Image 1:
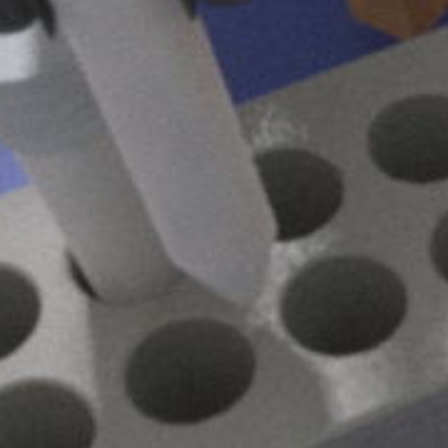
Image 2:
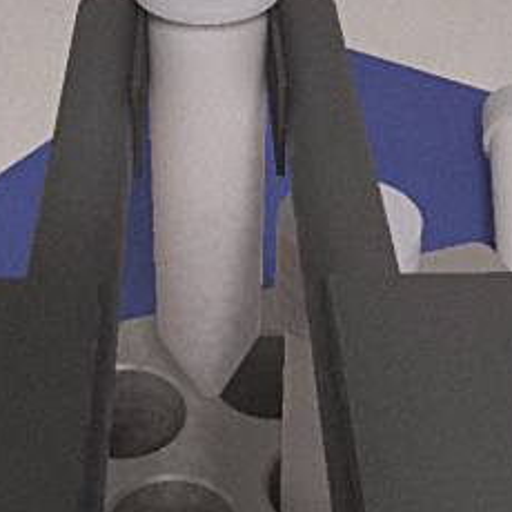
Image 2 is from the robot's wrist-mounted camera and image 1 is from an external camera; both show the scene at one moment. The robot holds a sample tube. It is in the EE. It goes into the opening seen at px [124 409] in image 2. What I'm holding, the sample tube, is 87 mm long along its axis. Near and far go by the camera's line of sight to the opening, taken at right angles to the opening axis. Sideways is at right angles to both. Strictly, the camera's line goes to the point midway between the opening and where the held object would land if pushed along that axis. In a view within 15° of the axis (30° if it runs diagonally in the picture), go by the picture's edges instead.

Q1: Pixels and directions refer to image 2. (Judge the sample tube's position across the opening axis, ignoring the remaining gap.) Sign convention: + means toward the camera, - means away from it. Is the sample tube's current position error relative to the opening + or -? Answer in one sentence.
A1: The error is +.
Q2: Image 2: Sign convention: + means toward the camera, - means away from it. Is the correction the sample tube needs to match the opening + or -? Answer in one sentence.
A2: The correction is -.
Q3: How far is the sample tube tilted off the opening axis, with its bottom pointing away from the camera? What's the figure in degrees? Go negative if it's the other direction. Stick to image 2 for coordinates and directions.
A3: 4
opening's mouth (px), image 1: (343, 302)
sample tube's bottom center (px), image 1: (247, 297)
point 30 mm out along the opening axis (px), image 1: (298, 177)
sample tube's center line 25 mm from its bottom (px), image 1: (199, 183)
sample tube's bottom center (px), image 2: (209, 388)
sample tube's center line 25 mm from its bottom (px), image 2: (208, 267)
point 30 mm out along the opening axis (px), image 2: (116, 257)
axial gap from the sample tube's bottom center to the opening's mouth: 4 mm
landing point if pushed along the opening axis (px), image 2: (209, 409)
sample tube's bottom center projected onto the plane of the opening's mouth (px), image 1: (254, 314)
